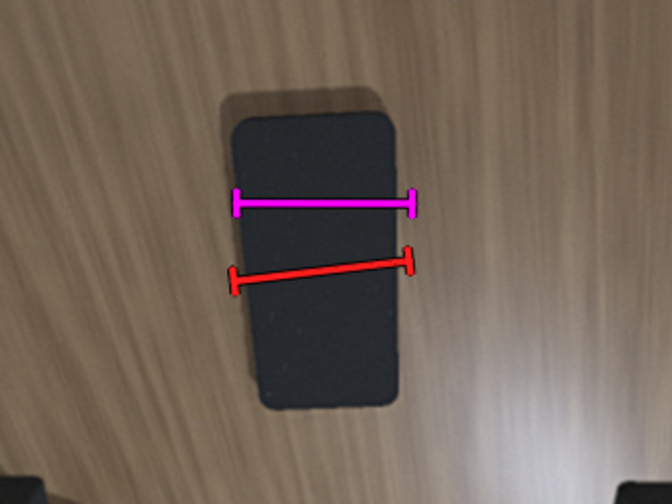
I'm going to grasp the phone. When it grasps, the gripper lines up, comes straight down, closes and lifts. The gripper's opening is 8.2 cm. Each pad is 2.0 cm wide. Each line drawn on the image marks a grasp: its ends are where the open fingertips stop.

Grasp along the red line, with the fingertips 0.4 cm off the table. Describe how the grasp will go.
It's held firmly, and lifts cleanly.
